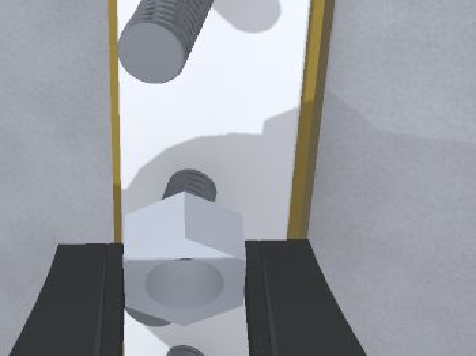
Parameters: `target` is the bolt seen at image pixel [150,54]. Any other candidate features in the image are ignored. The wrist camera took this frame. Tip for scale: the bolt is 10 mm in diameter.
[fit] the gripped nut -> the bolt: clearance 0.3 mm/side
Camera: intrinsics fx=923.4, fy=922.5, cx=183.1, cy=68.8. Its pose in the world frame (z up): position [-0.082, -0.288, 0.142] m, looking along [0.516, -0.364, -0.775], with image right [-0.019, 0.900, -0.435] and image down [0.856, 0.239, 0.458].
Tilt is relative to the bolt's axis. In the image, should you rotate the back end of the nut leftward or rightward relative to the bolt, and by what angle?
Leftward, 15.7°
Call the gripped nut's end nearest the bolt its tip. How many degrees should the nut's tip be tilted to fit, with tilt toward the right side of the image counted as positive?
15.7°
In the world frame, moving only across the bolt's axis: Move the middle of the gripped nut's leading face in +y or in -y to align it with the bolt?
-y
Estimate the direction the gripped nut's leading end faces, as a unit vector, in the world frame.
[-0.13, -0.45, -0.89]
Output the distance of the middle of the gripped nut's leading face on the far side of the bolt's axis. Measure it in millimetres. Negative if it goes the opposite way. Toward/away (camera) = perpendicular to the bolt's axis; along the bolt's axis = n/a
19.5
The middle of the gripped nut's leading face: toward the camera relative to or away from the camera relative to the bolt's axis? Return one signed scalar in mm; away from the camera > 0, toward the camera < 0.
19.5
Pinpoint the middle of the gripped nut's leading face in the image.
(183, 235)
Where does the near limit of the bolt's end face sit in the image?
(160, 27)
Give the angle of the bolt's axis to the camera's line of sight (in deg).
33.4 degrees
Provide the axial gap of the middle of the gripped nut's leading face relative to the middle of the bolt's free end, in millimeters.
9.5 mm
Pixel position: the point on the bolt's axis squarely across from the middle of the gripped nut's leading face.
(131, 90)
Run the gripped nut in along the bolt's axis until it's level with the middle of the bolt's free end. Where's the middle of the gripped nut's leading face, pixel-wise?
(198, 194)
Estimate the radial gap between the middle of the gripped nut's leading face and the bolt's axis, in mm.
24.1 mm
